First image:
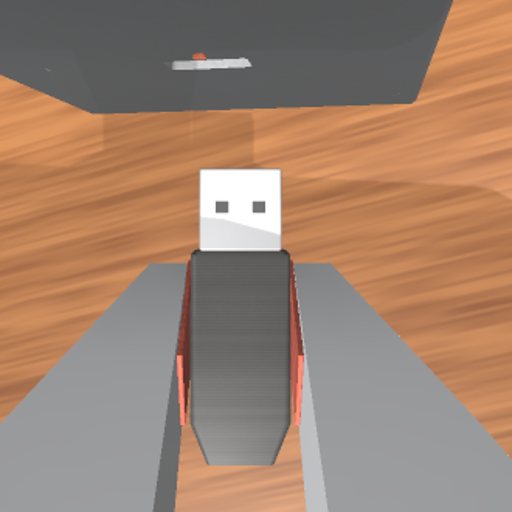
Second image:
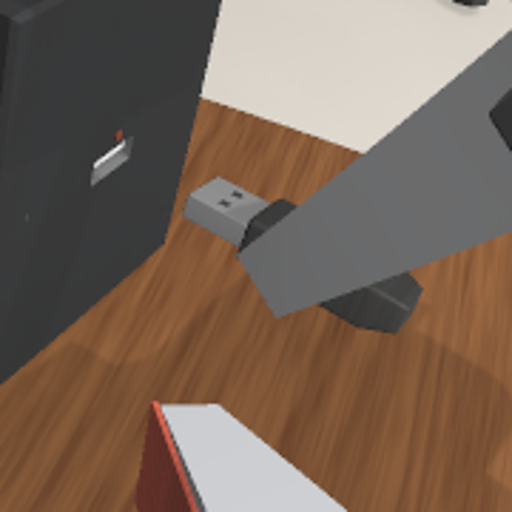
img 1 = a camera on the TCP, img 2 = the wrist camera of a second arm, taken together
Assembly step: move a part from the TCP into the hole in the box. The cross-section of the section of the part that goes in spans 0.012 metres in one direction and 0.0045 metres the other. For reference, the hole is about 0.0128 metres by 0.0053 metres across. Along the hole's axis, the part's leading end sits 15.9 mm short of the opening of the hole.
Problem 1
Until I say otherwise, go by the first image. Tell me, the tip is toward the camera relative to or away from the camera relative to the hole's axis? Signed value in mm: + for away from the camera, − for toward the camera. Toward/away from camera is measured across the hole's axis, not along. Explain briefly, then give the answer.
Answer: The first image: tip at [240, 169], hole at [208, 64]
The second image: tip at [199, 195], hole at [112, 160]
Let g be the gap along the axis, d the offset away from the first image's camera, and s the offset to the right in the first image
s ≈ 4.9 mm
In the first image it looks 15.5 mm out along the axis: 0.97 g + 0.24 d - 0.01 s = 15.5
In the second image it looks -1.8 mm across the axis (down is positive): 0.9 d - 0.43 s = -1.8
Solving: g = 15.9 mm, d = 0.3 mm
Final answer: 0.3
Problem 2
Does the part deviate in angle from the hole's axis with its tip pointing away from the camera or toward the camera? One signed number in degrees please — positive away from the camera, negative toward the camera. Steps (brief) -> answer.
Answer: If it were straight, the part would be seen about 85° from end-on
It's seen about 85° from end-on
Its back end leans 85 - 85 = 0°
Final answer: 0
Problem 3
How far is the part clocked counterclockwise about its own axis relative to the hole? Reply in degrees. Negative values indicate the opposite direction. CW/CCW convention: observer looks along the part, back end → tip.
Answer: -11
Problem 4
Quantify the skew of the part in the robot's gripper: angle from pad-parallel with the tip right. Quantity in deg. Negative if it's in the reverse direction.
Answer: 0
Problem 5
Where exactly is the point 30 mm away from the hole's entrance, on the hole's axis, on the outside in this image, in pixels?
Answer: [207, 264]
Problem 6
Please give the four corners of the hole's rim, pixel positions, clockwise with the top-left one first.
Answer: [162, 62], [246, 58], [252, 66], [172, 70]
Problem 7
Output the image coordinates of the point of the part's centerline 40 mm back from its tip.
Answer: [240, 444]
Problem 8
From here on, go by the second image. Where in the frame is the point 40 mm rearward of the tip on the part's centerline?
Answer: [399, 305]
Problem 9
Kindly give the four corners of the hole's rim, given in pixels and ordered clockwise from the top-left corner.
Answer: [94, 162], [134, 134], [129, 157], [90, 187]
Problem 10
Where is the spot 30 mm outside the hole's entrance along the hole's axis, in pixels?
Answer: [258, 238]
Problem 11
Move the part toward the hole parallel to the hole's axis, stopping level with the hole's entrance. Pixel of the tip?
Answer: [125, 156]
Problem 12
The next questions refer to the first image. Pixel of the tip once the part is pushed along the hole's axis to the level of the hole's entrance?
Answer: [240, 65]
